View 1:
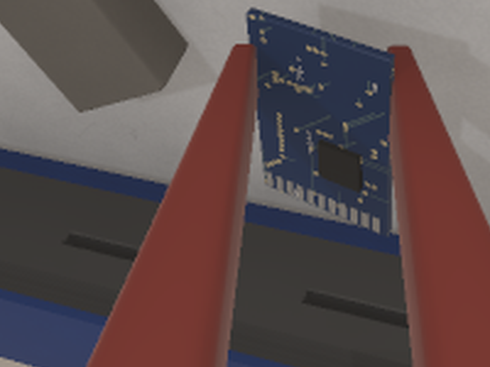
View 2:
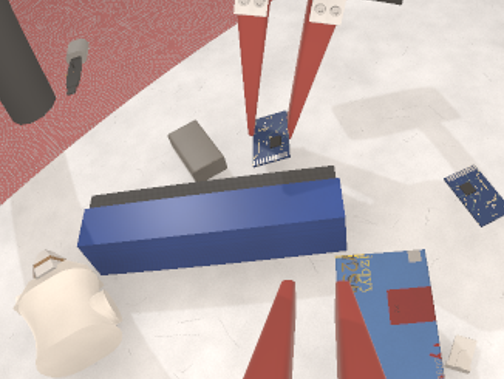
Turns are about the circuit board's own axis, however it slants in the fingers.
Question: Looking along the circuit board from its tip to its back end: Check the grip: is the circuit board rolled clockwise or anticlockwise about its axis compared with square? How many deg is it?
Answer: anticlockwise, 27.5 degrees
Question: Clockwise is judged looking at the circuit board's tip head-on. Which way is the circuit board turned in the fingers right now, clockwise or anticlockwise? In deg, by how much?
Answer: anticlockwise, 27.5 degrees
